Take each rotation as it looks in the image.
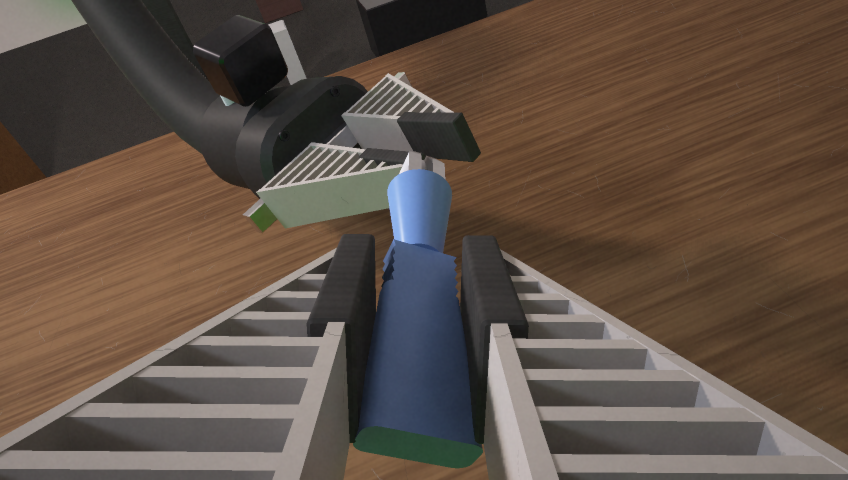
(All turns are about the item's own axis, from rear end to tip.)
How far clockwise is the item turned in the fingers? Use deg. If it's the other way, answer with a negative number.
21
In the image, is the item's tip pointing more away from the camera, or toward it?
Away
